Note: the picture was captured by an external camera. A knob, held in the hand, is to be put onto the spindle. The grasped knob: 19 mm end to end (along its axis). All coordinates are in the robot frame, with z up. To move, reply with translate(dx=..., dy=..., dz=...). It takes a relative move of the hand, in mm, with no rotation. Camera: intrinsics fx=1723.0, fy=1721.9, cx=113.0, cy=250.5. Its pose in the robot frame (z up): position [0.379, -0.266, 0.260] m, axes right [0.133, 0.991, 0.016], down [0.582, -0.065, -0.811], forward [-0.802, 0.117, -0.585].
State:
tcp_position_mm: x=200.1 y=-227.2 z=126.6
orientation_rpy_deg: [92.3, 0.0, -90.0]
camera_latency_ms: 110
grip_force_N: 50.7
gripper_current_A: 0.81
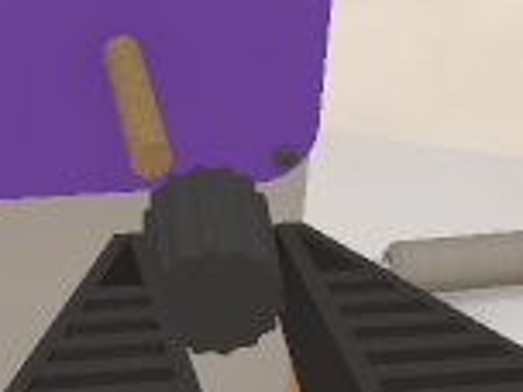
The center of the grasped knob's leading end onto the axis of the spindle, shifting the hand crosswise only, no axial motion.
translate(dx=0.0, dy=-5.4, dz=1.0)
